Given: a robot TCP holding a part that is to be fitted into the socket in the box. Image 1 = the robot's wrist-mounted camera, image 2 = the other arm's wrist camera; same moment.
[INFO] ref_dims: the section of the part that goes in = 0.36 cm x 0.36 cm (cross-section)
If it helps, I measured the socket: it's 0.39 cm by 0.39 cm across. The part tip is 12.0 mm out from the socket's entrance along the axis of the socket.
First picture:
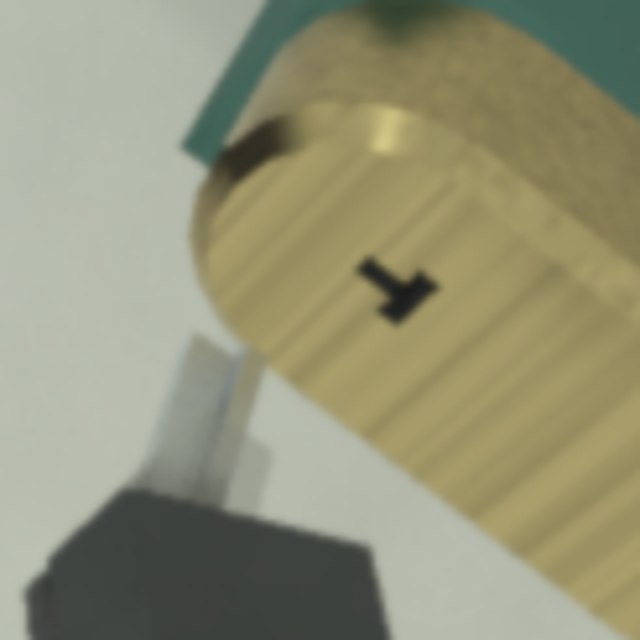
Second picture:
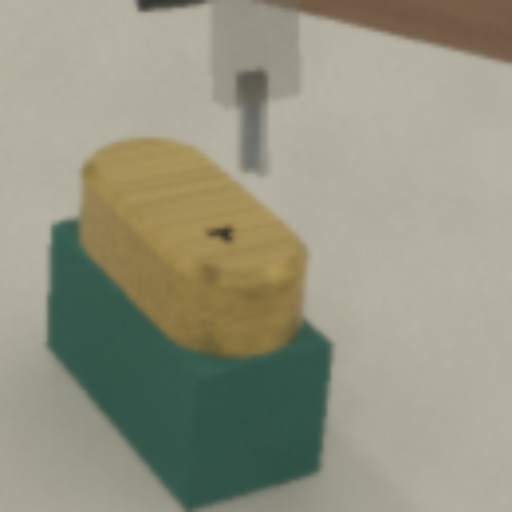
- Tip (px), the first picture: x=217, y=355
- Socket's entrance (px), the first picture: x=390, y=285
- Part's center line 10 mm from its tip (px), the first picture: x=175, y=490
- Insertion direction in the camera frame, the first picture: [0.44, -0.66, 0.62]
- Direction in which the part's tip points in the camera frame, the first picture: [0.32, -0.70, 0.64]
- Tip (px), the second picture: x=258, y=171
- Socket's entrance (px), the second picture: x=224, y=235
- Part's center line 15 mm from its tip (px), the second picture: x=256, y=59
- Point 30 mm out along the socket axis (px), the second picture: x=241, y=23
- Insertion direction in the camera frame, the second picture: [-0.11, 0.92, 0.38]
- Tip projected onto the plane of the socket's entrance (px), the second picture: x=250, y=255
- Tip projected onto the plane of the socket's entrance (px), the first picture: x=291, y=219

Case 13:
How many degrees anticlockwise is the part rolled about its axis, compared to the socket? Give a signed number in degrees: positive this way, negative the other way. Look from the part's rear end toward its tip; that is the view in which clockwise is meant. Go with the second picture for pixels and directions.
-1

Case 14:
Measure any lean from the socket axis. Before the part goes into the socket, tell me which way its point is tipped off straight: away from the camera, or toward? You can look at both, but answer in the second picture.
Toward

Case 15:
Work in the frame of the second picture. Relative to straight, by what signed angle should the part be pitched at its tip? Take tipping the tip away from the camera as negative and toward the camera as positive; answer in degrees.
-4°

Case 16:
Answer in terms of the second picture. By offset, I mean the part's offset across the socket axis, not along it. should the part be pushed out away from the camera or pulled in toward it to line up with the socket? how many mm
pushed out away from the camera, 5.0 mm

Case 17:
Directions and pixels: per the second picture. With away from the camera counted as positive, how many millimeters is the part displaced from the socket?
-5.0 mm

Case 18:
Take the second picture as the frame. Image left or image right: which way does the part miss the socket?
Image right

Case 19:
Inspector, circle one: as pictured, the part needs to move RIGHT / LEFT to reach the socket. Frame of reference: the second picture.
Left

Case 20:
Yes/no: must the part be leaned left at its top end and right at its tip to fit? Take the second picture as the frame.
no

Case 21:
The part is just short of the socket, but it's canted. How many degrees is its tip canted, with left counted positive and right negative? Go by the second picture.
-6°
